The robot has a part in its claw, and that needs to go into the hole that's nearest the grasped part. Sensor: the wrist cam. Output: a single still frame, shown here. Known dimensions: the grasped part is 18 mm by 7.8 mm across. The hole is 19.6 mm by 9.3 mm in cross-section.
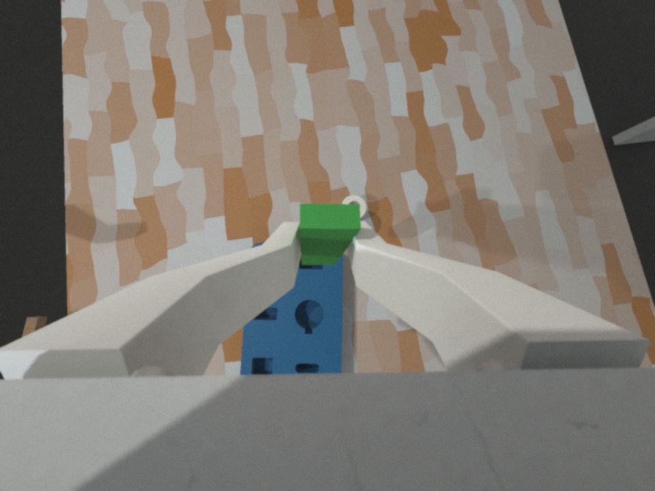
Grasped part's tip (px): [318, 257]
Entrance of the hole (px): [311, 263]
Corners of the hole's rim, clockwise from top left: [299, 257], [322, 258], [322, 269], [299, 268]
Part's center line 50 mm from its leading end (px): [325, 231]
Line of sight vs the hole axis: 5 deg
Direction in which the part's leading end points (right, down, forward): [-0.09, 0.23, 0.97]
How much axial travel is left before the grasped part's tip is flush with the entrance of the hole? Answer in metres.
Unclear when looking along the axis: roughly 0.059 to 0.082 m. A look from the side would help.
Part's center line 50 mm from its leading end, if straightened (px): [325, 243]
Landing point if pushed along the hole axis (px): [313, 267]
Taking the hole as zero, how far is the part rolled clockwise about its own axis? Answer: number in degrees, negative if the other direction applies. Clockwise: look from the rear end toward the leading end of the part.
-2
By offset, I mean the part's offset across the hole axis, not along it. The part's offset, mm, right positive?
2 mm
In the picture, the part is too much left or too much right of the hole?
Too much right
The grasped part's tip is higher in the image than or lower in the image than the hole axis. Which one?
Lower
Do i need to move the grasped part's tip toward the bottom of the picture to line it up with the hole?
No
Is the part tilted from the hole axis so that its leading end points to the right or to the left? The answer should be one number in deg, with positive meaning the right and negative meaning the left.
0
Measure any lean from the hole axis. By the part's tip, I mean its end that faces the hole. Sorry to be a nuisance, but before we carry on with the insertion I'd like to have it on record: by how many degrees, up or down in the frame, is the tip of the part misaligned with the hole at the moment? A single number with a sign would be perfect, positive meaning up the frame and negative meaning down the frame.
-5°
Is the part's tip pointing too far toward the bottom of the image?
Yes
